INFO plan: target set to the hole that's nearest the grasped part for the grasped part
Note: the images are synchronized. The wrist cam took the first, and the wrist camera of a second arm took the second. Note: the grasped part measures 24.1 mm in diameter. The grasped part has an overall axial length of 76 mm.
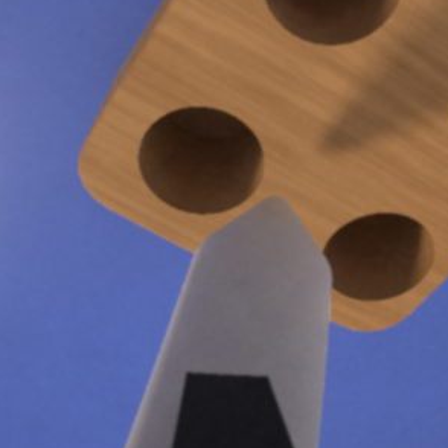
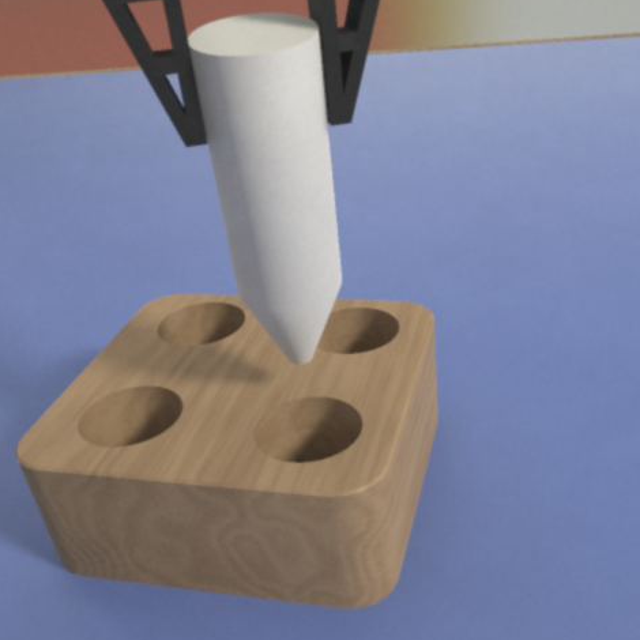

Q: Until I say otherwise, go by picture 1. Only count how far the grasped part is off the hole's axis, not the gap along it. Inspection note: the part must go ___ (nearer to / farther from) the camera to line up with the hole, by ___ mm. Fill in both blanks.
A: Nearer to, 3 mm
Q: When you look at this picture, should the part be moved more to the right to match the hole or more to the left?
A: left
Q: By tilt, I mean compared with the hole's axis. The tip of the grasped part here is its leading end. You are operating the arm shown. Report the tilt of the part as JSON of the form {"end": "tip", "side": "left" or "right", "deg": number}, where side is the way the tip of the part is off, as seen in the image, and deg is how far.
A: {"end": "tip", "side": "right", "deg": 7}
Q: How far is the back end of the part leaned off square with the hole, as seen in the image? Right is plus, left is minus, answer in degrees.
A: -7°
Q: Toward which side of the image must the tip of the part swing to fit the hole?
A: Left
